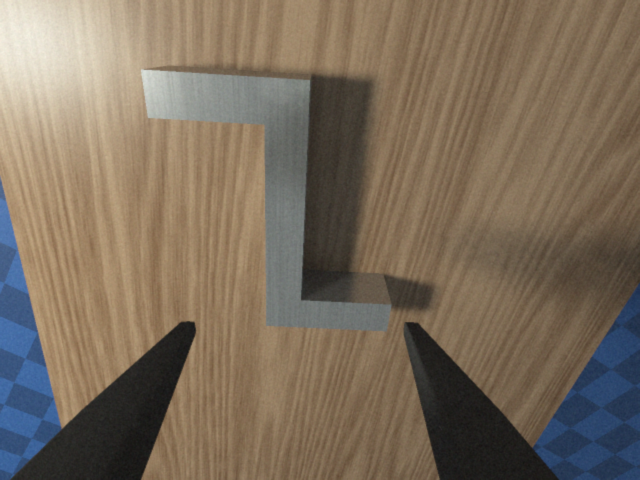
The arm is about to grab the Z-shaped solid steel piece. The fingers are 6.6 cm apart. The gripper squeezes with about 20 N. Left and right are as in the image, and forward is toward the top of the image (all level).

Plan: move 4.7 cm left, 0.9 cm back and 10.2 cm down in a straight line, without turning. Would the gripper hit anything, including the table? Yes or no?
Yes
